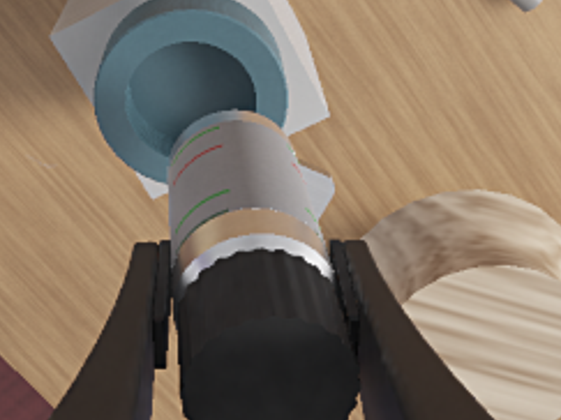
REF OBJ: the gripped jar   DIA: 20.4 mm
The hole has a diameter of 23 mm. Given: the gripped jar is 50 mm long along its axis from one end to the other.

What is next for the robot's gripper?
Swing the gripped jar's back end 4° to the left, pivoting on its leading end. Move the gripped jar 6.7 mm to the left and 4.1 mm toward the viewer. Then guide it straight in.
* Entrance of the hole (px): (191, 102)
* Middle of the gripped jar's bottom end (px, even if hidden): (231, 162)
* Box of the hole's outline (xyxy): [125, 41, 256, 160]
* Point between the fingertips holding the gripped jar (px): (249, 261)
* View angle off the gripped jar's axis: 29°
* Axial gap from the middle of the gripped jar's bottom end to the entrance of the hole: 13.9 mm
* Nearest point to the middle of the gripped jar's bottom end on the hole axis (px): (189, 139)
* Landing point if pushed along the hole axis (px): (229, 123)
